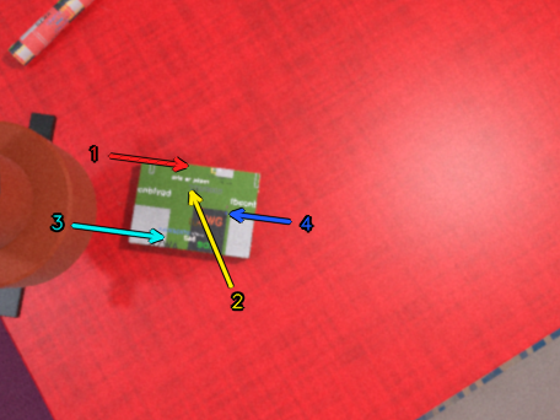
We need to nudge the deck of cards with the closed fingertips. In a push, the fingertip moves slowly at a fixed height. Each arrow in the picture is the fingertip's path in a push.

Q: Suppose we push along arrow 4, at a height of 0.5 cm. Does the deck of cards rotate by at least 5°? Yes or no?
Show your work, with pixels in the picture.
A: The push goes from [289, 221] to [232, 214].
In the picture, it goes mostly left.
The center of mass is at [196, 208].
The push's line passes through the center of mass.
Pushing left, through the center of mass, slides it with almost no turn.
Answer: No
